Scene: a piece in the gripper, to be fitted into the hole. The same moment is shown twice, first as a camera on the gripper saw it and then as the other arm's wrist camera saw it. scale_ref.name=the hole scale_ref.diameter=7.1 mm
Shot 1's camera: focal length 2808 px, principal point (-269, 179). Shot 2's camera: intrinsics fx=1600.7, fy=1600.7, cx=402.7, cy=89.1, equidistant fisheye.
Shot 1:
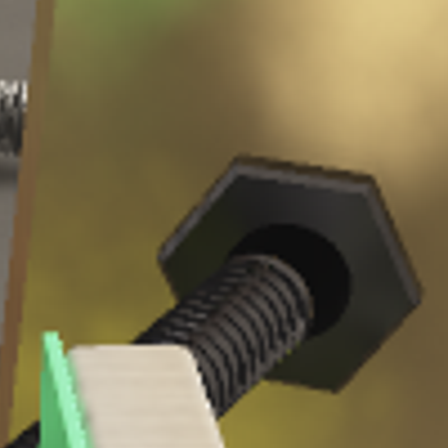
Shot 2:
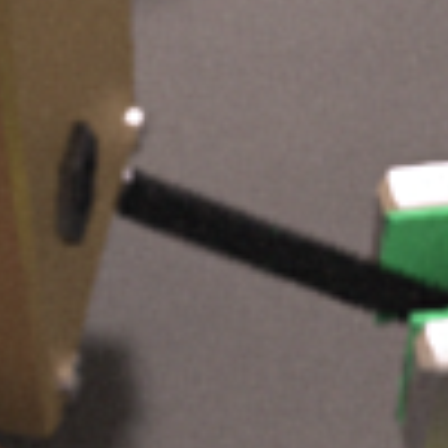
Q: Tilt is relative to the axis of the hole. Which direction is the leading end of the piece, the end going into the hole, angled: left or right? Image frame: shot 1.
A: right

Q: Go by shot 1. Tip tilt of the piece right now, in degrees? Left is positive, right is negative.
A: -16°

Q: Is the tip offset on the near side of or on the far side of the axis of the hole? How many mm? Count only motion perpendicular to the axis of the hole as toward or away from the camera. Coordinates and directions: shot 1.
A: Near side, 1 mm

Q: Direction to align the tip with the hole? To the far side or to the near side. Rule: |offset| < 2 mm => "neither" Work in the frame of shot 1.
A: neither

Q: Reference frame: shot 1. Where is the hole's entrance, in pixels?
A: (286, 283)

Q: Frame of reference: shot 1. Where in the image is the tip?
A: (263, 302)

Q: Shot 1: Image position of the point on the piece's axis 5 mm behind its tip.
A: (225, 335)

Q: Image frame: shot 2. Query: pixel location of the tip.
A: (125, 192)

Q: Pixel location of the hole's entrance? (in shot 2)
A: (86, 185)

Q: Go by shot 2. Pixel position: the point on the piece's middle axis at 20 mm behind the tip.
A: (291, 256)

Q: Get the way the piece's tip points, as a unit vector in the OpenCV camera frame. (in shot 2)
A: [-0.93, -0.33, 0.19]

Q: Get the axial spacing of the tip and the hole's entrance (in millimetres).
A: 5 mm

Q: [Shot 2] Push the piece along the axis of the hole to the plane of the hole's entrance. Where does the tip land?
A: (84, 187)

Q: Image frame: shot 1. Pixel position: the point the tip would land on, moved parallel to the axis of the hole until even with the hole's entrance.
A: (273, 269)

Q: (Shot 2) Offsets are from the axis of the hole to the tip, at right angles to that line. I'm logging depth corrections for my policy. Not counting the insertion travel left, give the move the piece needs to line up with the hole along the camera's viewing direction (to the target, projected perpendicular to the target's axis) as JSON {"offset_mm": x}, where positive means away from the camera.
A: {"offset_mm": 1}

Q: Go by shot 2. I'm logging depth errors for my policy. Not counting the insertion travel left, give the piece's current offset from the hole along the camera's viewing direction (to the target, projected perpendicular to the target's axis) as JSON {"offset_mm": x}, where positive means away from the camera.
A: {"offset_mm": -1}

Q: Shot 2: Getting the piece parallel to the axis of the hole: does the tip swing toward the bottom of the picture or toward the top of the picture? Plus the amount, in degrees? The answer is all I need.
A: Down, 13°

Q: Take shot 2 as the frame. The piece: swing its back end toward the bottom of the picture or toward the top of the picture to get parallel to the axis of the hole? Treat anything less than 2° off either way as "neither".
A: Up
